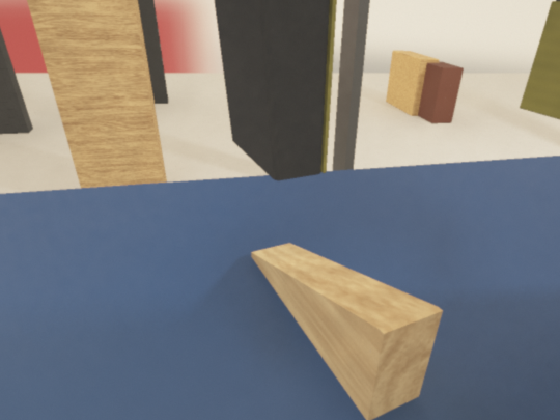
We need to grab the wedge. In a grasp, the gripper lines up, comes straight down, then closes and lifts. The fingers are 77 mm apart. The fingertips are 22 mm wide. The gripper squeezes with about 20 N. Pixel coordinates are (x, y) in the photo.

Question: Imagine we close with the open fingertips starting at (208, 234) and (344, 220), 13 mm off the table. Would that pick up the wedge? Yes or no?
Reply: No
